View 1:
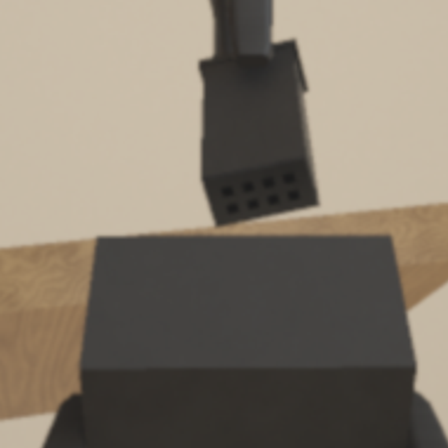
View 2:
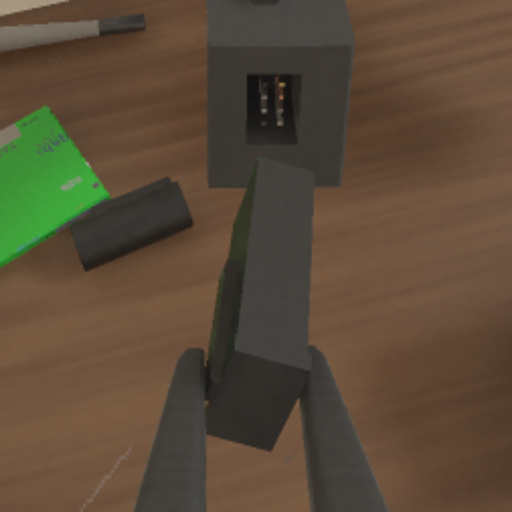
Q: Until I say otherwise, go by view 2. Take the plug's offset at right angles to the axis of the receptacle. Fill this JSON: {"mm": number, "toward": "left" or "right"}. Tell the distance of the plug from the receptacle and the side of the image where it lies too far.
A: {"mm": 1, "toward": "left"}

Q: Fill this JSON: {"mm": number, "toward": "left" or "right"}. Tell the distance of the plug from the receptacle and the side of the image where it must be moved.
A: {"mm": 1, "toward": "right"}

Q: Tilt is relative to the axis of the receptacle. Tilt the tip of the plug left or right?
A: Left

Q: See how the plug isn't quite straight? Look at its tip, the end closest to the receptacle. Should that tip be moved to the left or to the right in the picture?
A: Left

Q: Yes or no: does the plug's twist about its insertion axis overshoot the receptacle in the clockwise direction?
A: Yes

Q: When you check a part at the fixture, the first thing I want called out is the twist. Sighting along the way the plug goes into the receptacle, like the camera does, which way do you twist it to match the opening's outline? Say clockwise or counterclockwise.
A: counterclockwise

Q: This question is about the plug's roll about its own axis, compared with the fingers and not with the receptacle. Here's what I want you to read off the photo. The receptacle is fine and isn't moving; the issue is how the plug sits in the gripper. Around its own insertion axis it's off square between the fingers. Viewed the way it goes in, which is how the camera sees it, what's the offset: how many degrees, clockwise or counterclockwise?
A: 16 degrees clockwise

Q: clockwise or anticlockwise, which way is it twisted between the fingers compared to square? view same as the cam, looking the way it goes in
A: clockwise

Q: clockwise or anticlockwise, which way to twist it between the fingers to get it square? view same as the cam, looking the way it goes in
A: anticlockwise

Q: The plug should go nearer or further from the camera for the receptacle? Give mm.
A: Further, 1 mm.

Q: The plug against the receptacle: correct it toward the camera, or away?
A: away
